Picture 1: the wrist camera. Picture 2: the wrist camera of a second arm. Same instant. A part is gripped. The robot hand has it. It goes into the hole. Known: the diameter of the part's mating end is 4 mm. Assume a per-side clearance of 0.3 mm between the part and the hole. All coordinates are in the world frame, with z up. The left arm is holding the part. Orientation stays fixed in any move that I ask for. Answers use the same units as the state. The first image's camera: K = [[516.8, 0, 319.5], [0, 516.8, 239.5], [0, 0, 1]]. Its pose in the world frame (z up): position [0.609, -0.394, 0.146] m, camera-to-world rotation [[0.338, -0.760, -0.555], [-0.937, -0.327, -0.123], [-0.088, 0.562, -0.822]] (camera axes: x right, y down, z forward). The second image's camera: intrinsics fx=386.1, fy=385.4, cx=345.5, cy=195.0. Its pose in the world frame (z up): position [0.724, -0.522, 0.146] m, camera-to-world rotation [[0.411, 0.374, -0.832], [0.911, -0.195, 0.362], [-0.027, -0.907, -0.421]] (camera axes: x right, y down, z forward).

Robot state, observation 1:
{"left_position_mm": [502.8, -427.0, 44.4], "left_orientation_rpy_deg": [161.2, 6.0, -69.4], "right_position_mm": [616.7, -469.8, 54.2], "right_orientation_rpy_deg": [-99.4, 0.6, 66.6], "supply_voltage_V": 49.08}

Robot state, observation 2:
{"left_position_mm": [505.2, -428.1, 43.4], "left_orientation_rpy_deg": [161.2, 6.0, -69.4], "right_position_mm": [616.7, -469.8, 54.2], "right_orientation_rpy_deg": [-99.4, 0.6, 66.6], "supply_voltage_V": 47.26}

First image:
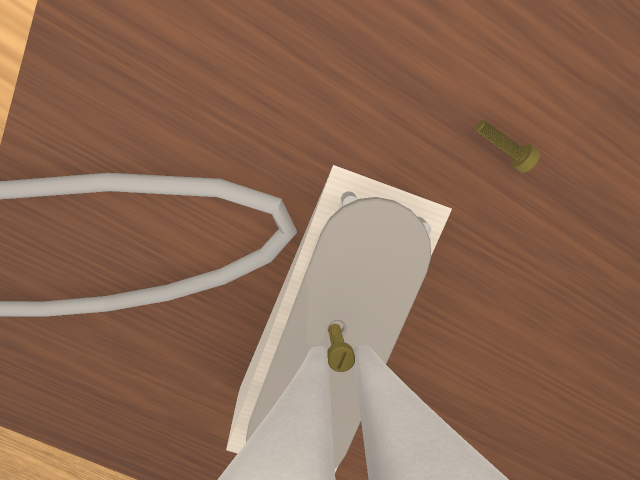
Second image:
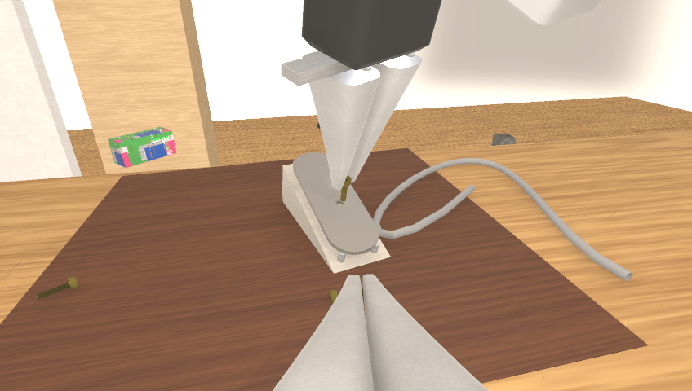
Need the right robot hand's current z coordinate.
54.2
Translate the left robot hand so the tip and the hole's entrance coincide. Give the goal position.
[503.0, -429.7, 40.4]
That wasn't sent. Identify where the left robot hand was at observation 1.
[502.8, -427.0, 44.4]
